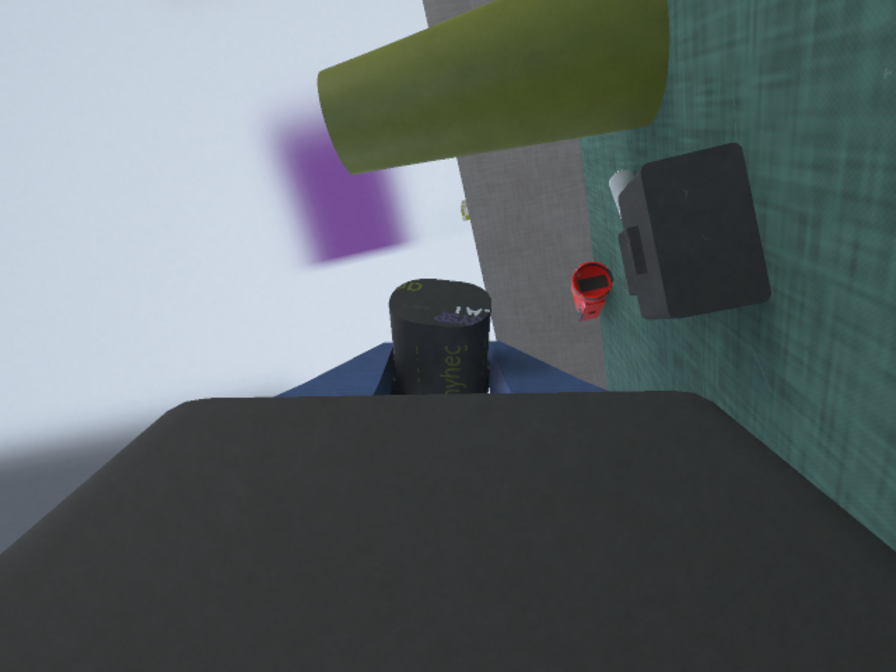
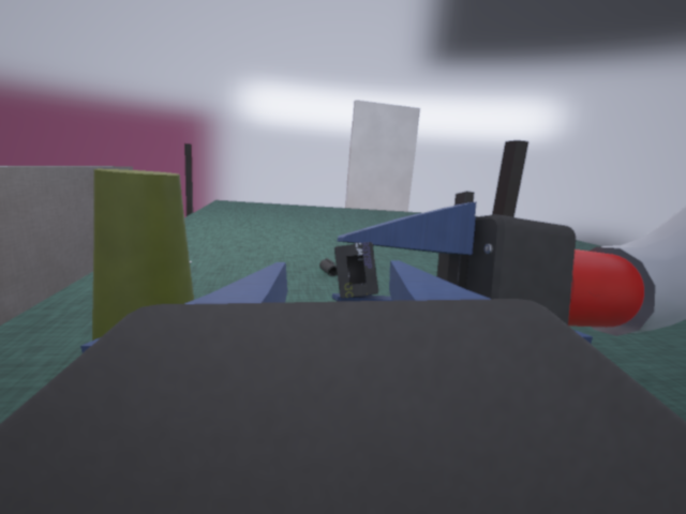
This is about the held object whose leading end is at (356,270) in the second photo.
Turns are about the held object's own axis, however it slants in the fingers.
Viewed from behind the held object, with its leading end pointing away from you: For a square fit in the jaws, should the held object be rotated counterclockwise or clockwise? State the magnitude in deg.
counterclockwise, 12 degrees
